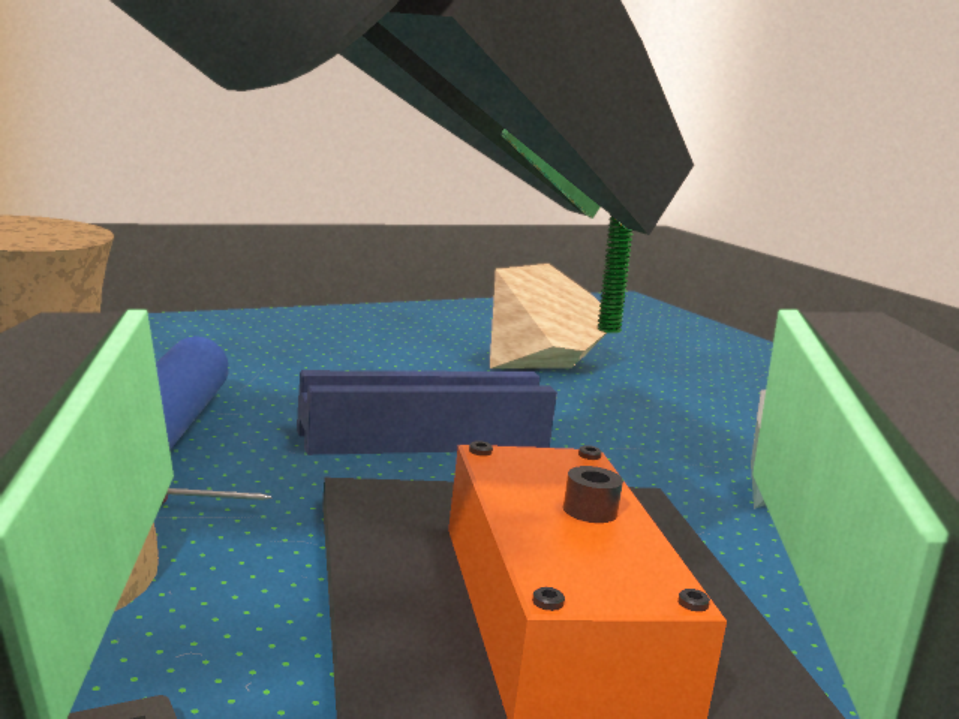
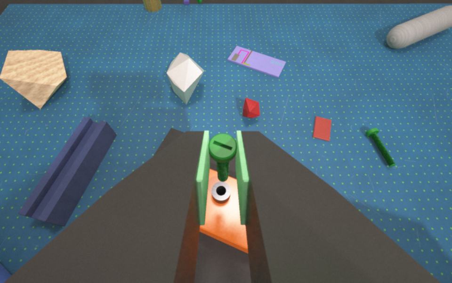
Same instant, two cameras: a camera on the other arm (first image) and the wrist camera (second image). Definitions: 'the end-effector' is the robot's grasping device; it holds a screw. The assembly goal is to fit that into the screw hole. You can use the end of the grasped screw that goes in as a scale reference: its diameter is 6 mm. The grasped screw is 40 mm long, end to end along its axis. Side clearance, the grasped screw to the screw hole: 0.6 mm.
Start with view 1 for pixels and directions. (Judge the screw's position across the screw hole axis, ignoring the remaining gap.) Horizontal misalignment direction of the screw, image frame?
left
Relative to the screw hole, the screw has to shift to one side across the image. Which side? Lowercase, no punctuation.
right
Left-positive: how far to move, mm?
-2 mm
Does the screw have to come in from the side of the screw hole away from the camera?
No
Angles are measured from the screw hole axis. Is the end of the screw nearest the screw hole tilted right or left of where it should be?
right
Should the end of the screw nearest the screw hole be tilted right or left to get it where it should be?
left
